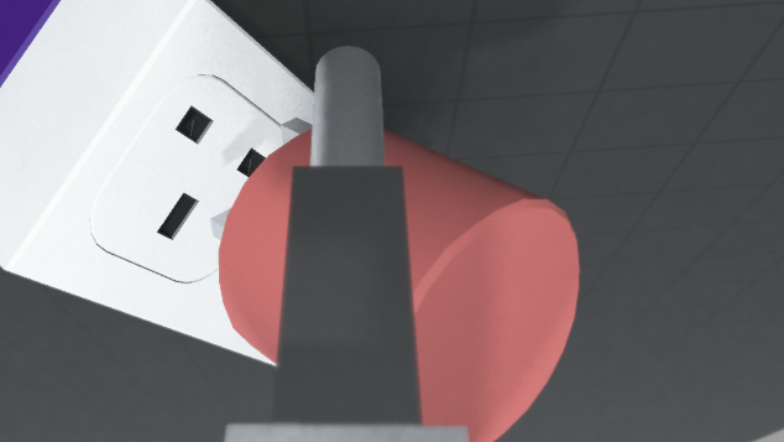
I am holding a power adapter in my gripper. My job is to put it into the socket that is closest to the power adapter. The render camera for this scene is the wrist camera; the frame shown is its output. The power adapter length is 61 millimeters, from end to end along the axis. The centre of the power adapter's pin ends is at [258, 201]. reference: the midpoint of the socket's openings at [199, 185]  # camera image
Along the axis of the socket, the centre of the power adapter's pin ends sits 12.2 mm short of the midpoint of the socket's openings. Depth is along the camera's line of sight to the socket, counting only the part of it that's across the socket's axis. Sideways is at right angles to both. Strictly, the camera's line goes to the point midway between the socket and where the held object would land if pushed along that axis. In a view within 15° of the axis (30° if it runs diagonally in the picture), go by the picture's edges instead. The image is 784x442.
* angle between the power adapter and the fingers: 42 deg
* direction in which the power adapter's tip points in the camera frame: [-0.65, -0.32, 0.68]
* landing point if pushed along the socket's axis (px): [218, 174]
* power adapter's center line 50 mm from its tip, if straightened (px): [454, 337]
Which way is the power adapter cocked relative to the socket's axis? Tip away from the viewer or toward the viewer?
away
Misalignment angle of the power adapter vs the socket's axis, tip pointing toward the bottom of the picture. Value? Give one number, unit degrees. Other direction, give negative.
3
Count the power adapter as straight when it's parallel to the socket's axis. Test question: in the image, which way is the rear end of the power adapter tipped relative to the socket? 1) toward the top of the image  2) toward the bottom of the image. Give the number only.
1
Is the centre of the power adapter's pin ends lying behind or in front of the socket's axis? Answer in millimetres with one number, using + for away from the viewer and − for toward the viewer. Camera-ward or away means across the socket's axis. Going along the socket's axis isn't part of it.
3.0
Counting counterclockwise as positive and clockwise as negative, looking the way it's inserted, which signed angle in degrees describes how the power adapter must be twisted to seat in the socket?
40°
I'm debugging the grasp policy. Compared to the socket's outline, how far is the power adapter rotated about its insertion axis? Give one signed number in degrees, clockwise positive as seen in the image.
40°
